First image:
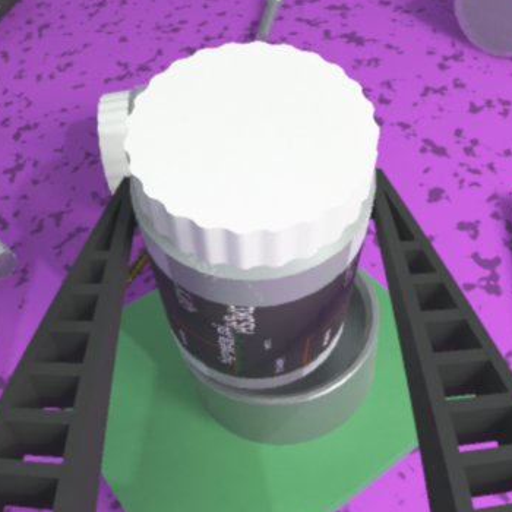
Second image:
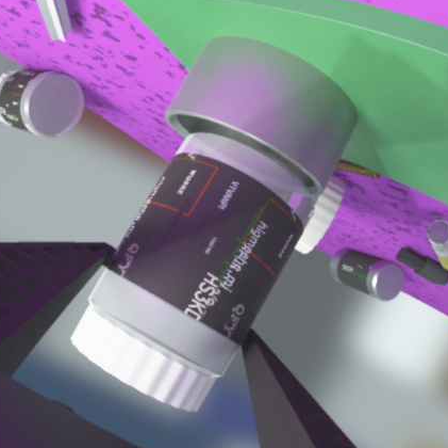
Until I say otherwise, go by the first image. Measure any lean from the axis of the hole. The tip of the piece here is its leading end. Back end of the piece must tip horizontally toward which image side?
Left
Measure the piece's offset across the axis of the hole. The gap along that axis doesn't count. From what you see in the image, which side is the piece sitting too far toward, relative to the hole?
The left
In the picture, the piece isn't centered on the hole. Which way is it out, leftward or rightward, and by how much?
Leftward, 5.4 mm
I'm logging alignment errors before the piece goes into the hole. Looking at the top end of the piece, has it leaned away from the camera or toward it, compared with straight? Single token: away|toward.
toward
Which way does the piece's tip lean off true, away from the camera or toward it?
Away
